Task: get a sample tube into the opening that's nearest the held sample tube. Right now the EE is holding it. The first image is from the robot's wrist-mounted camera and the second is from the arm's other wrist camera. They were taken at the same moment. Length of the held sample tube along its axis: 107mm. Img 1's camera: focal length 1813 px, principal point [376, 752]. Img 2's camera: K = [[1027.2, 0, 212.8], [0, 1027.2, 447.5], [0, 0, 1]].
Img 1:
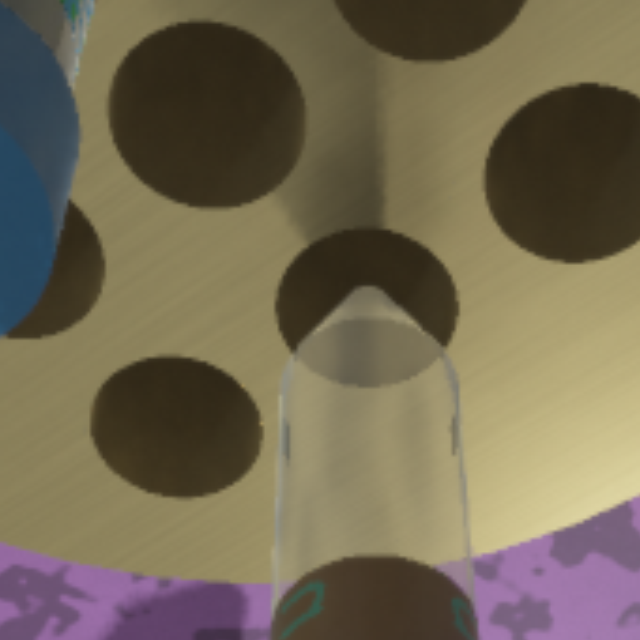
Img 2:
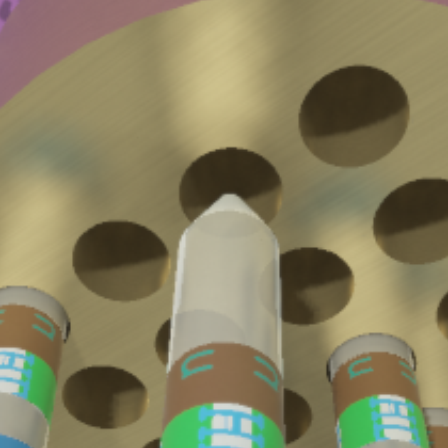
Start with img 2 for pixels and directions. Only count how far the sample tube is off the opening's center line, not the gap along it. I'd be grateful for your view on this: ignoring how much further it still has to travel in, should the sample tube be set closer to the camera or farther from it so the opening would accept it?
closer
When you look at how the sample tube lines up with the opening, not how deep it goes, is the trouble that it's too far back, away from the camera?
Yes
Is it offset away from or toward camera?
Away
